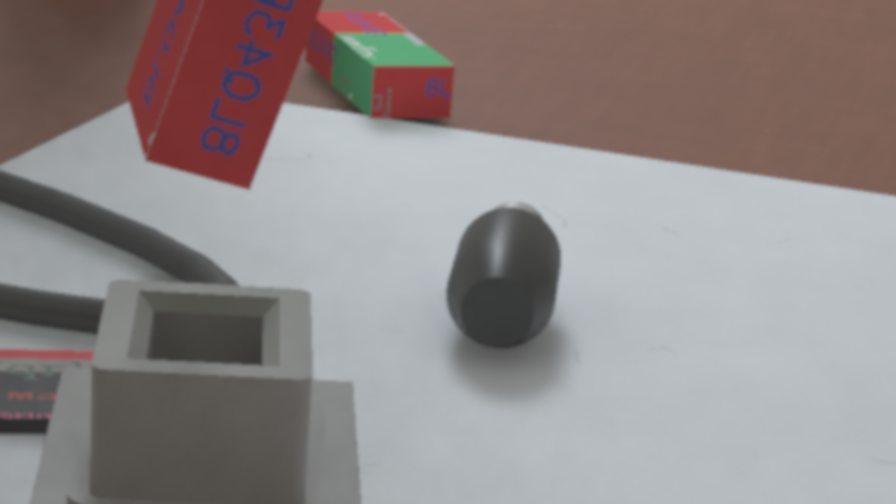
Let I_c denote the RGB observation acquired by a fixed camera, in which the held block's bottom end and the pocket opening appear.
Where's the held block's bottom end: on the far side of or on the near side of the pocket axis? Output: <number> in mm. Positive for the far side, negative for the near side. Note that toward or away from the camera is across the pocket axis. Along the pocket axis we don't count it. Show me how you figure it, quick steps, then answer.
Leading end at x=186, y=139, pocket at x=206, y=326
Gap along the axis ≈ 16.7 mm
Pushed straight in, it lands at x=179, y=317
Its miss has a component of 8.1 px to the far side
Scale that way ≈ 3.59 px/mm
Offset = 8.1 / 3.59 = 2.3 mm
Answer: 2.3

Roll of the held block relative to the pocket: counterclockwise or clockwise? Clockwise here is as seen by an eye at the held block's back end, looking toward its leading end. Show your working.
Across its leading end, its midline runs from x=134, y=124 to x=236, y=153
Matched to the pocket, that would run from x=134, y=120 to x=237, y=157
So it's rolled about 11° counterclockwise
Answer: Counterclockwise

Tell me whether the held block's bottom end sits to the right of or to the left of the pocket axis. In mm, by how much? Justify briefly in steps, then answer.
Leading end at x=186, y=139, pocket at x=206, y=326
Gap along the axis ≈ 16.7 mm
Pushed straight in, it lands at x=179, y=317
Its miss has a component of 27.1 px left
Scale that way ≈ 11.0 px/mm
Offset = 27.1 / 11.0 = 2.5 mm
Answer: Left, 2.5 mm

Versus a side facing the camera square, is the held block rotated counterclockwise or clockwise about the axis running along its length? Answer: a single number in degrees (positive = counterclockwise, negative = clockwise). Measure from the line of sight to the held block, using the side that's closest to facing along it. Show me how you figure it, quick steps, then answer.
Across its leading end, its midline runs from x=134, y=124 to x=236, y=153
Square to the camera, that would run from x=135, y=119 to x=236, y=158
So it's rolled about 15° counterclockwise
Answer: 15

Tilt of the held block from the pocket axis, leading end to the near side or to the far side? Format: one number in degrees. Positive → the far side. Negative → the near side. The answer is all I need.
7

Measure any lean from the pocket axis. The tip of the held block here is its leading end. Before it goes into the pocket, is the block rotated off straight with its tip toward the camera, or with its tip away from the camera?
It's rotated with its tip away from the camera.

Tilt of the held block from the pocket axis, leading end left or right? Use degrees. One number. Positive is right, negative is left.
-17

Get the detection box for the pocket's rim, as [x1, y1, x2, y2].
[144, 296, 264, 359]

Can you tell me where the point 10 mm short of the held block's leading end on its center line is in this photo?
x=223, y=37

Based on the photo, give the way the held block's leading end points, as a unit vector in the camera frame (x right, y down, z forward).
[-0.37, 0.81, 0.46]

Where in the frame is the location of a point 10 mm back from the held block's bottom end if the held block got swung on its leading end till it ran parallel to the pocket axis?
x=190, y=26
